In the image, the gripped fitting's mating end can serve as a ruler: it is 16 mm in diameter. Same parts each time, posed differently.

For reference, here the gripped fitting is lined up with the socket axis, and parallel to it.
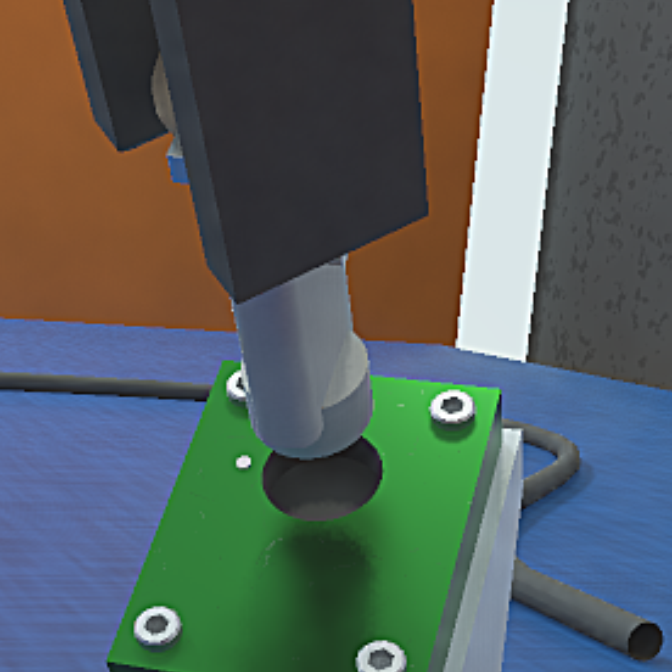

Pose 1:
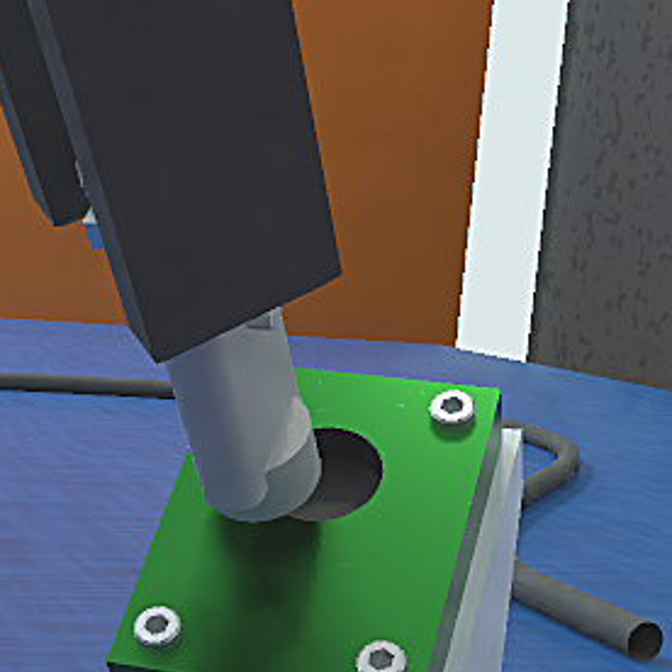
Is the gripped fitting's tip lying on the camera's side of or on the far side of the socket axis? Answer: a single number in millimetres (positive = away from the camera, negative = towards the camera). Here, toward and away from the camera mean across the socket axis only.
-2.4
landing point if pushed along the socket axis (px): (265, 498)
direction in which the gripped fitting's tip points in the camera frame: [0.20, 0.64, 0.74]

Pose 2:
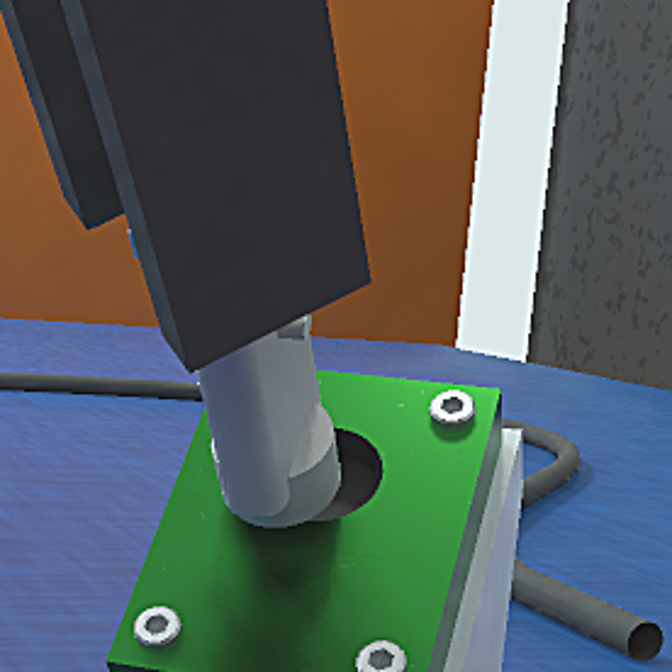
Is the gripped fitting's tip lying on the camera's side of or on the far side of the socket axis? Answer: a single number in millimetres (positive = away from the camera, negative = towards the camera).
-2.2
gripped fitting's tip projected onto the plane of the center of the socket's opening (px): (283, 493)
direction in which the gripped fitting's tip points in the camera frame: [0.17, 0.64, 0.75]

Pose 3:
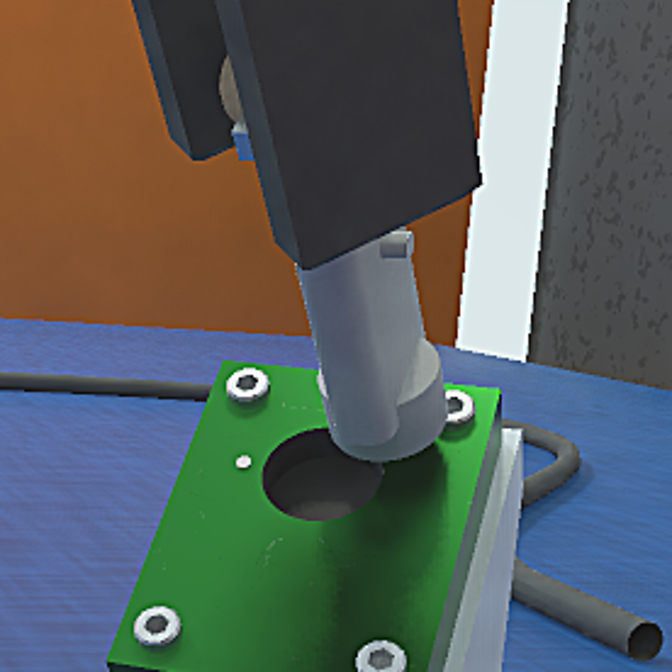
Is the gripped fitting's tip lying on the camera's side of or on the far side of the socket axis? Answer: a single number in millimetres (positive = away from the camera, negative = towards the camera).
4.0
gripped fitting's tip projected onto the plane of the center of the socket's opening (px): (391, 440)
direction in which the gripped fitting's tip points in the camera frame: [0.23, 0.69, 0.69]

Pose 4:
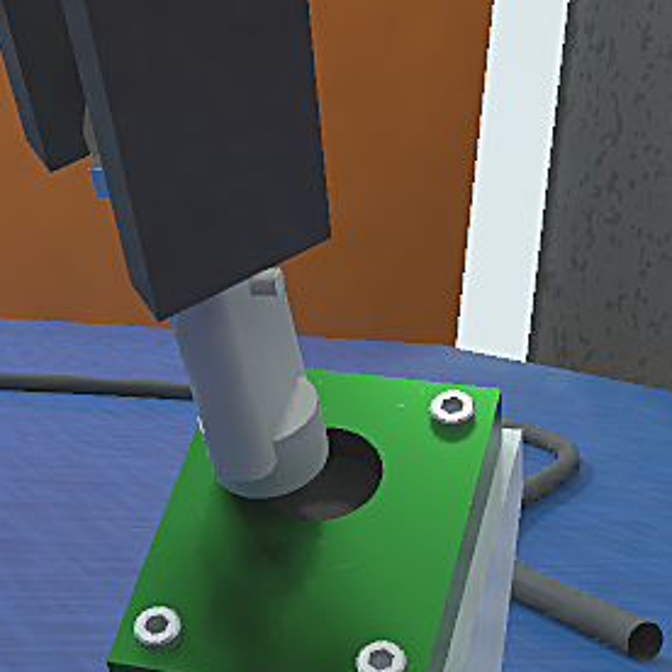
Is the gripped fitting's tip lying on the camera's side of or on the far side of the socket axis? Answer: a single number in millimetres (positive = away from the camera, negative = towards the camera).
2.5
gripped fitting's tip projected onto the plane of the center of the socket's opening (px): (273, 468)
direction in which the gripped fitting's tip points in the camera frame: [0.23, 0.71, 0.66]

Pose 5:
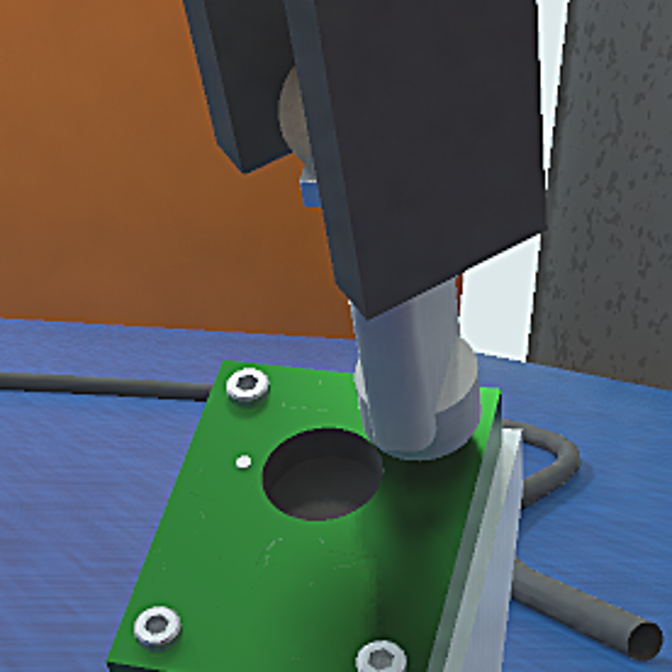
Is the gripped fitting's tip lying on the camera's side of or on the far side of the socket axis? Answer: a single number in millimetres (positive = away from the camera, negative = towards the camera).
4.9
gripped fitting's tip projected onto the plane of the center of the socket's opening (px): (423, 432)
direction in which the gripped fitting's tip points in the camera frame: [0.19, 0.58, 0.79]

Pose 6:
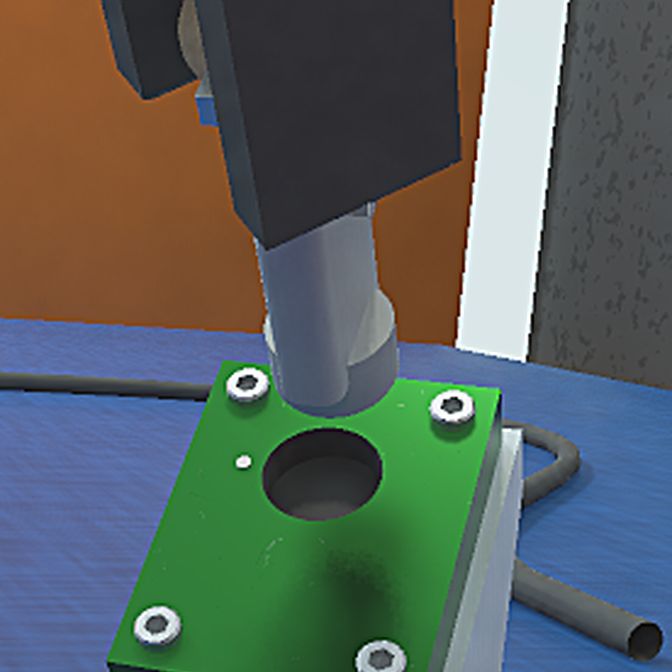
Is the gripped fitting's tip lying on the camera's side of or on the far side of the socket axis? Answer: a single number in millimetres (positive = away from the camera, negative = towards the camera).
1.2
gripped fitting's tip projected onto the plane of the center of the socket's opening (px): (349, 462)
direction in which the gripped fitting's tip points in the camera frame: [0.16, 0.59, 0.79]

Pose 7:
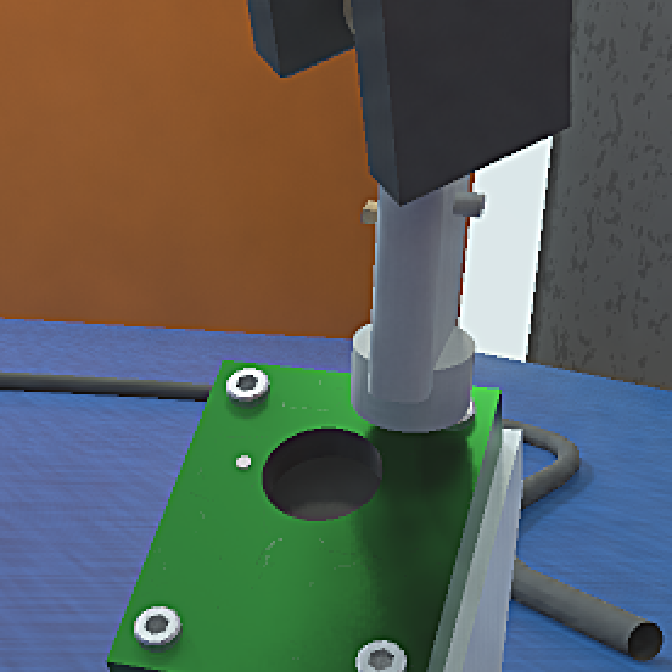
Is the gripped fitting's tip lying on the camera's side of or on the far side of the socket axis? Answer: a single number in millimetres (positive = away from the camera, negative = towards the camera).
5.9
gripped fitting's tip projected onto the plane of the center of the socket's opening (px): (411, 427)
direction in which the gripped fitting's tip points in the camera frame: [0.00, 0.83, 0.56]
